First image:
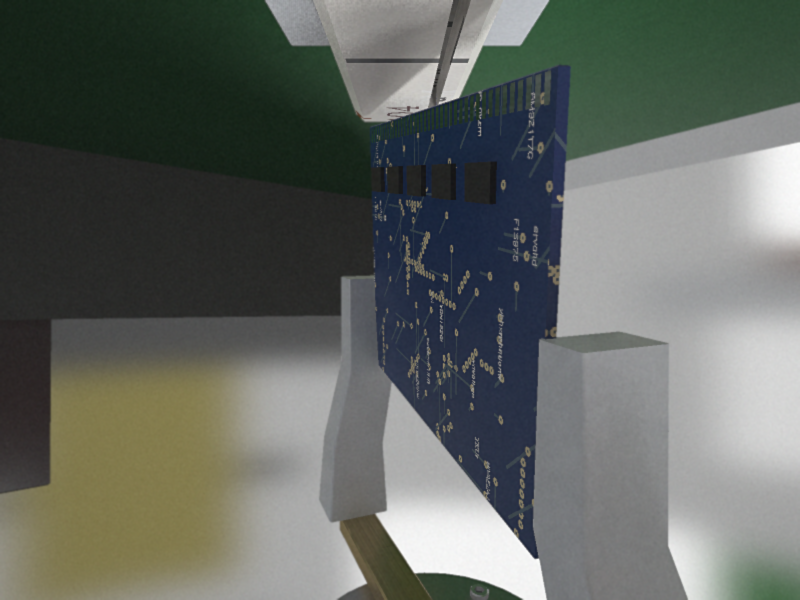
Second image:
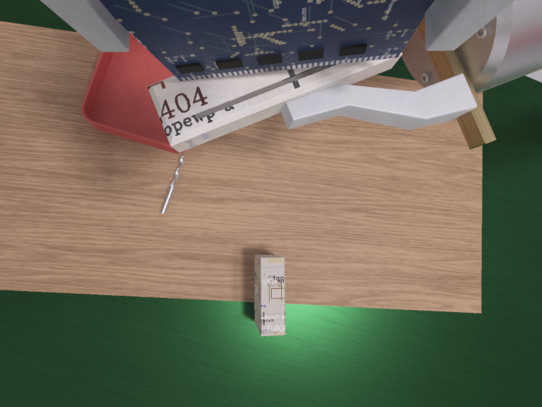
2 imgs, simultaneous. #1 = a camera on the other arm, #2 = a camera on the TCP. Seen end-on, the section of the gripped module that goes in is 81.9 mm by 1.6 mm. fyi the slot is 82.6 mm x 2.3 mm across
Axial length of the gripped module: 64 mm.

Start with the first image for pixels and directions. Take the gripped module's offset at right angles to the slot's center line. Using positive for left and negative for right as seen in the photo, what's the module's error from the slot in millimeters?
+2.5 mm
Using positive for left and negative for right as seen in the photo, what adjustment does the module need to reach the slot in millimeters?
-2.5 mm
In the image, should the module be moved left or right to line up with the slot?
Right
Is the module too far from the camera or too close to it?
Too far from the camera, by 2.4 mm.
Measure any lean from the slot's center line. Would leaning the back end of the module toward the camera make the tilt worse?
No
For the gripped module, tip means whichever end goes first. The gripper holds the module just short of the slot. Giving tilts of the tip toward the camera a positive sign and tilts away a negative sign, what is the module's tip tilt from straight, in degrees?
+6°
